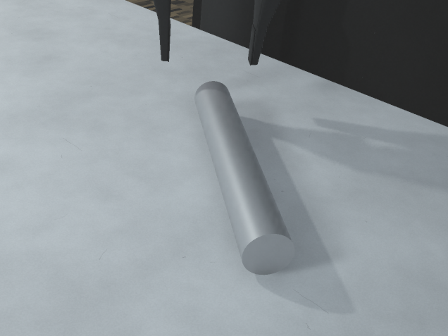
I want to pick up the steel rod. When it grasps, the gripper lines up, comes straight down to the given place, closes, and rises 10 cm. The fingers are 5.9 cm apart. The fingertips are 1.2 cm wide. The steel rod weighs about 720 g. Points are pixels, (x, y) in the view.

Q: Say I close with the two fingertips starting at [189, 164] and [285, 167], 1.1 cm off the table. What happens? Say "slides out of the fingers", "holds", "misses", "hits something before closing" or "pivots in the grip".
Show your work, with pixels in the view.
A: Way in: clear.
The fingers overlap it by 1.5 cm from their tips.
Width at the pads: 2.7 cm
Once gripped, the pads press on it head-on.
Weight: about 720 g
Center of mass: [234, 159], 0.4 cm horizontally from the middle of where it's gripped
The pads can hold that.
Answer: holds
